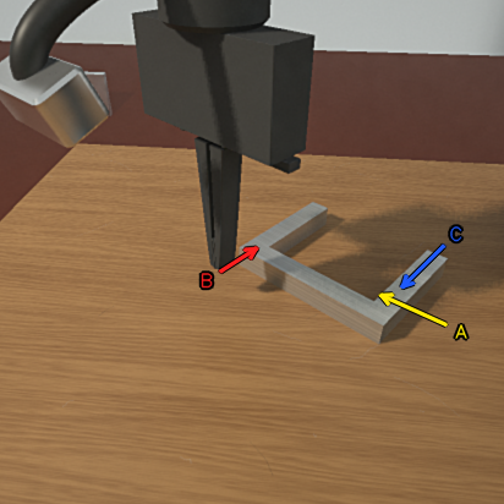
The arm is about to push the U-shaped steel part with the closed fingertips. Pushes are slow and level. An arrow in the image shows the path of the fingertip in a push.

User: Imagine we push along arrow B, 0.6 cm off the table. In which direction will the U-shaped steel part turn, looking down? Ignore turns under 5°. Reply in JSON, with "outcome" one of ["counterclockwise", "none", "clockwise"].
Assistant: {"outcome": "clockwise"}
